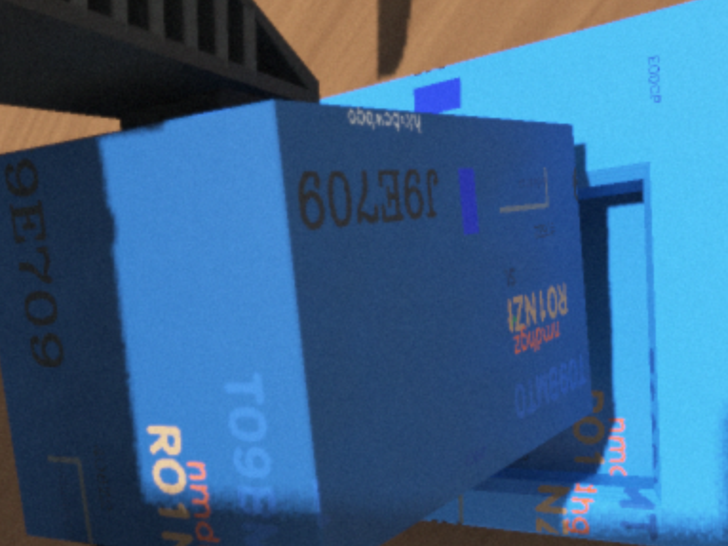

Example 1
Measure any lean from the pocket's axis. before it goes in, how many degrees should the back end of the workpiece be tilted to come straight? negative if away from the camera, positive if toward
-7°
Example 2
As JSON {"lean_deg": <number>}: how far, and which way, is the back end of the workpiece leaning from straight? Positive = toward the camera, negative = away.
{"lean_deg": 7}
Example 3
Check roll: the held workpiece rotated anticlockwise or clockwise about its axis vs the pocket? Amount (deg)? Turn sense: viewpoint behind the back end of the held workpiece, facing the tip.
1 degree clockwise
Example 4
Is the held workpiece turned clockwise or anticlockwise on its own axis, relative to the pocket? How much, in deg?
1 degree clockwise
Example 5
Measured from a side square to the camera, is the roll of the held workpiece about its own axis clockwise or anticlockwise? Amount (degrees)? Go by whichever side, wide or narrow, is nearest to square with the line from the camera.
8 degrees clockwise
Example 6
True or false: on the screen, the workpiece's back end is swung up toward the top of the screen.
False
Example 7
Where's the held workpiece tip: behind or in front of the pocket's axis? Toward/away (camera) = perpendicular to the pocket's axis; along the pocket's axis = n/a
behind
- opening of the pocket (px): (508, 339)
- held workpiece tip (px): (456, 278)
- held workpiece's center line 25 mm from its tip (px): (371, 297)
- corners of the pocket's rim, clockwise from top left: (392, 213), (637, 177), (648, 491), (402, 472)
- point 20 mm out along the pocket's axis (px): (434, 342)
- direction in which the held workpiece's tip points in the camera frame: [0.54, -0.17, 0.83]
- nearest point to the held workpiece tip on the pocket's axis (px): (484, 340)
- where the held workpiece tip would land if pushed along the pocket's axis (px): (480, 279)
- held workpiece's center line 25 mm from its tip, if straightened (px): (351, 273)
